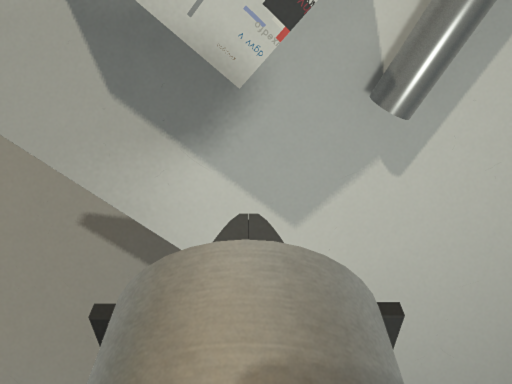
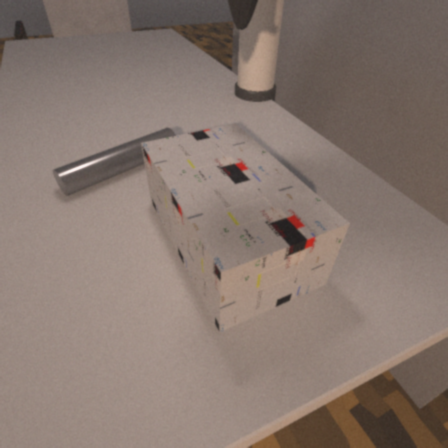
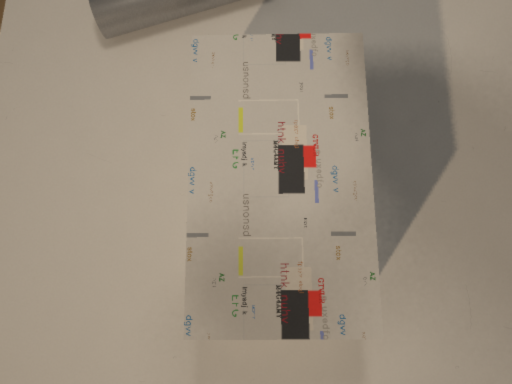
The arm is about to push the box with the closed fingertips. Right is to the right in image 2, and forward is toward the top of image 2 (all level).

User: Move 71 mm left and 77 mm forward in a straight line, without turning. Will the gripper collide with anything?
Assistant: No.
